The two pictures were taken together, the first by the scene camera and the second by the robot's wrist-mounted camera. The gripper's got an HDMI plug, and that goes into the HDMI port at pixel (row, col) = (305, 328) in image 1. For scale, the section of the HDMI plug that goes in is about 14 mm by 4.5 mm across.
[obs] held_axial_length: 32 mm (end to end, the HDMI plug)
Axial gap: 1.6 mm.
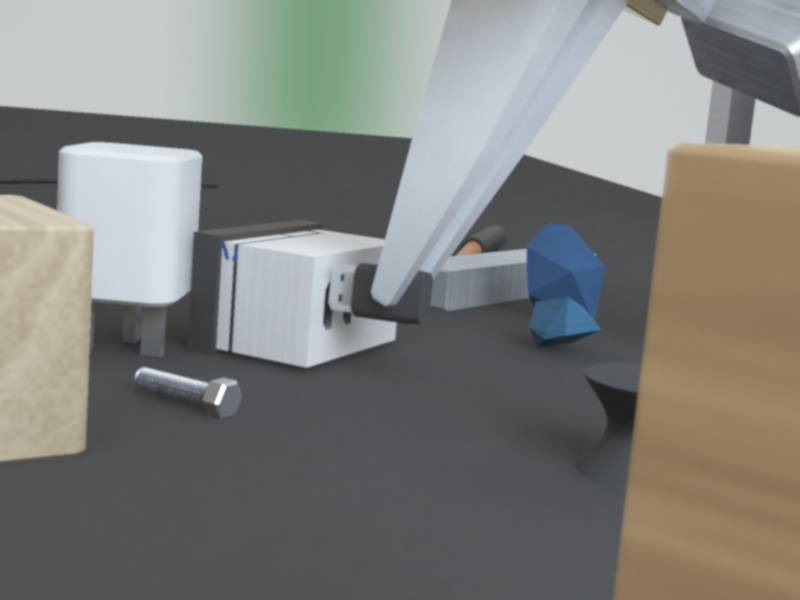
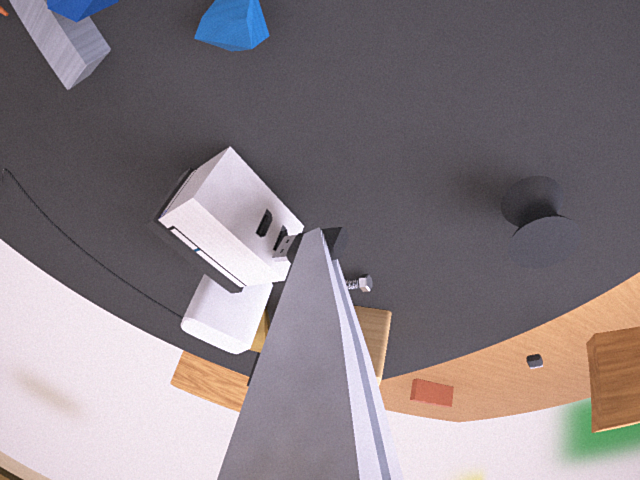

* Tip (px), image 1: (333, 286)
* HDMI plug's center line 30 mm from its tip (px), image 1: (418, 297)
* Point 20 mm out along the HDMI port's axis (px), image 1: (385, 316)
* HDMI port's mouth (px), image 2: (281, 240)
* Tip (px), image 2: (280, 250)
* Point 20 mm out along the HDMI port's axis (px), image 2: (314, 230)
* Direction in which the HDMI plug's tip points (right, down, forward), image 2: [-0.82, 0.12, 0.56]
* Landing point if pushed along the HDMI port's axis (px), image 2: (277, 251)
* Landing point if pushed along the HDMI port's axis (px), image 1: (329, 285)
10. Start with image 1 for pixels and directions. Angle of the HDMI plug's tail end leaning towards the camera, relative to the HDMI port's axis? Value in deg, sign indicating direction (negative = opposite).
5
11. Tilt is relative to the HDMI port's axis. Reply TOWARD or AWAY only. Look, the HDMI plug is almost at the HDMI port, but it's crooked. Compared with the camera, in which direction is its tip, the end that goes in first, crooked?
AWAY
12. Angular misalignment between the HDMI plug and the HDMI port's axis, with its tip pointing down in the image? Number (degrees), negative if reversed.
2
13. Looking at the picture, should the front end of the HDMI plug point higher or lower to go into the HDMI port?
higher
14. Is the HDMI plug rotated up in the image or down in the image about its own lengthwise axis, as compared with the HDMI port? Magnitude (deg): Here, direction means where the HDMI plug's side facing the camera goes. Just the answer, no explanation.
Up, 7 degrees
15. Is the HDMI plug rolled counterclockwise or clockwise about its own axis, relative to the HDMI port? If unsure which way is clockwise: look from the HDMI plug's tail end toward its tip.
Clockwise
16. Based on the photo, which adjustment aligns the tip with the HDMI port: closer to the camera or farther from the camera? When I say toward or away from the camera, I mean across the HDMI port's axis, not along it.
Farther
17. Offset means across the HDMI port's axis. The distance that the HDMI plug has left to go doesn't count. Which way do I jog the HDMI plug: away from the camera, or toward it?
away
